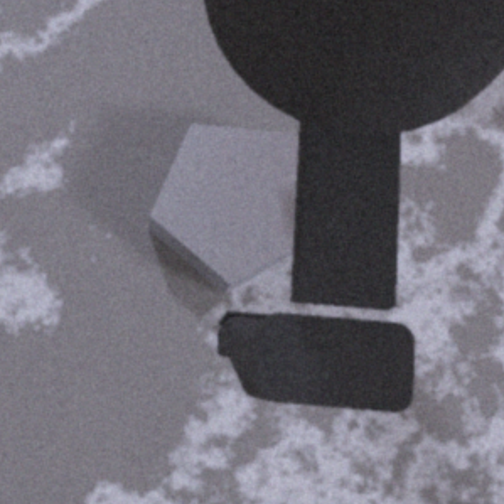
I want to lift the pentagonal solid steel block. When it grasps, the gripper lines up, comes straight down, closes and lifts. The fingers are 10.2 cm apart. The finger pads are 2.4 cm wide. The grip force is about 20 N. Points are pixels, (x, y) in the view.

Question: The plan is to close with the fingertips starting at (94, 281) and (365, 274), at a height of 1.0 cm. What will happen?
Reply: It slips out as the fingers close.
